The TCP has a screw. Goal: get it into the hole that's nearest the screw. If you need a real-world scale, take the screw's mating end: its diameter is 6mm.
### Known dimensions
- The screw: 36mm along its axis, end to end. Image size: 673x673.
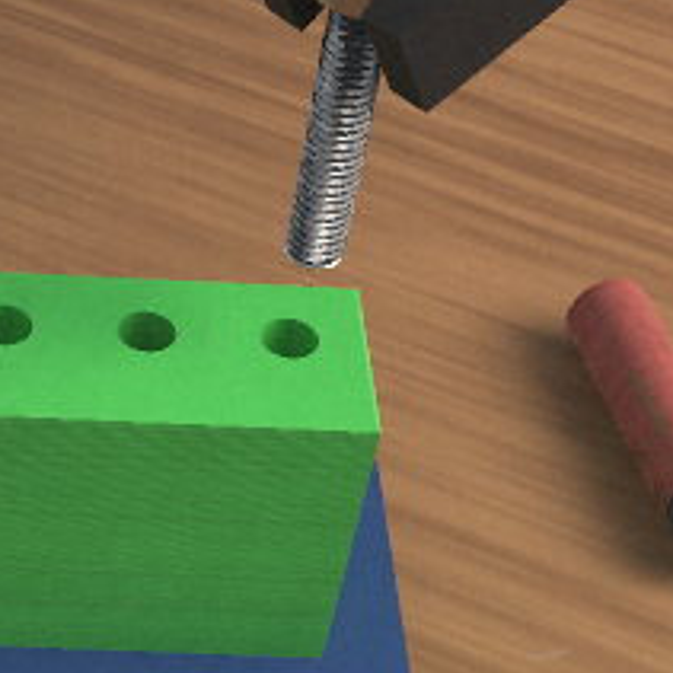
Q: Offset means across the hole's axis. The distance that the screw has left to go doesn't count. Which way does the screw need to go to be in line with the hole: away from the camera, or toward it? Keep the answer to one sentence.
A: It needs to go away from the camera.

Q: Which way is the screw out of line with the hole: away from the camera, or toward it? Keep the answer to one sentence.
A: It is out of line toward the camera.

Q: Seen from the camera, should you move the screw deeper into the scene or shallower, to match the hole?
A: Deeper
